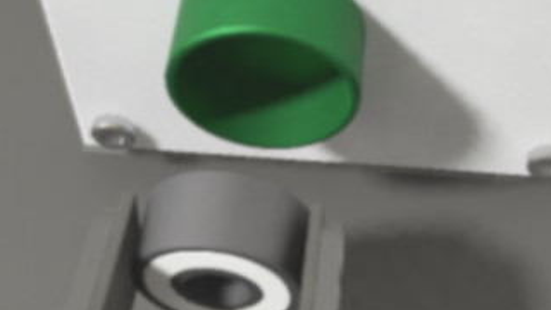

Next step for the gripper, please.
Swing the grasped bearing's tail end 2° right, pivoting on its leading end. Shift the grasped bearing 2 mm right and 12 mm toward the camera. Then guide it straight in.
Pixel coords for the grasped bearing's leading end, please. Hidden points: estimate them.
(231, 217)
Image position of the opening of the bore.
(262, 94)
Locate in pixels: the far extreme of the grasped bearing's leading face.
(225, 257)
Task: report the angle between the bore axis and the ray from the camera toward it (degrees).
52°
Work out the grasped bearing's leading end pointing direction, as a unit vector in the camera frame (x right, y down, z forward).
[0.09, -0.82, 0.56]
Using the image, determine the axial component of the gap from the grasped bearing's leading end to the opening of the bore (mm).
12 mm
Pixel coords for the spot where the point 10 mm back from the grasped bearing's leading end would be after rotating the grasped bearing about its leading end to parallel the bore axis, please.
(220, 285)
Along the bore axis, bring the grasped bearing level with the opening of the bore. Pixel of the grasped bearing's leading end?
(242, 146)
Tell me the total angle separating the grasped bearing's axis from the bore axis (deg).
2°
